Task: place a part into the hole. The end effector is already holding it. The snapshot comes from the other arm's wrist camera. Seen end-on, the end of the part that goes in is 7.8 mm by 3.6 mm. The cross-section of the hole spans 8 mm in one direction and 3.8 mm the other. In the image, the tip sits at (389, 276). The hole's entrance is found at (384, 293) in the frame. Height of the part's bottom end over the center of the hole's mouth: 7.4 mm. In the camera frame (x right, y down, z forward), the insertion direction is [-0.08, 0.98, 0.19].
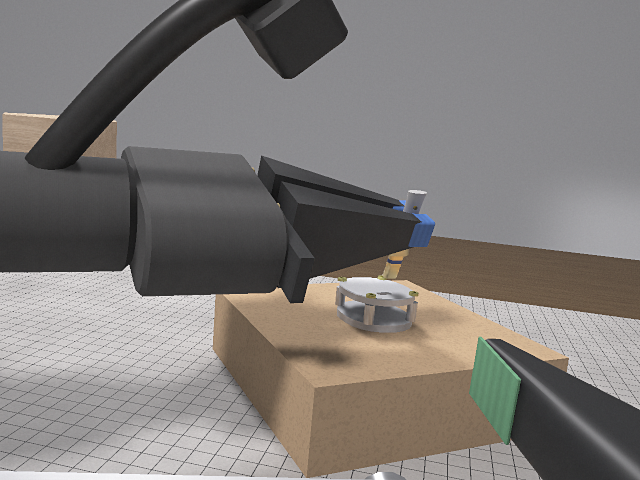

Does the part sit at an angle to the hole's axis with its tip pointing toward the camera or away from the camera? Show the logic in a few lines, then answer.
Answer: If it were straight, the part would be seen about 76° from end-on
It's seen about 62° from end-on
Its back end leans 76 - 62 = 14° toward the camera, so its tip points away from the camera
Answer: Away
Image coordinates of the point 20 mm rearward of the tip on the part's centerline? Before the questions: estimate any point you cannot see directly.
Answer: (401, 241)
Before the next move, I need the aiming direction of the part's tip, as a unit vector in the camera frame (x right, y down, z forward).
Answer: [-0.22, 0.87, 0.45]
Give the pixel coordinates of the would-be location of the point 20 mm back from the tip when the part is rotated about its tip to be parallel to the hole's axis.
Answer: (393, 237)
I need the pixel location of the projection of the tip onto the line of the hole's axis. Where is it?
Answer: (386, 278)
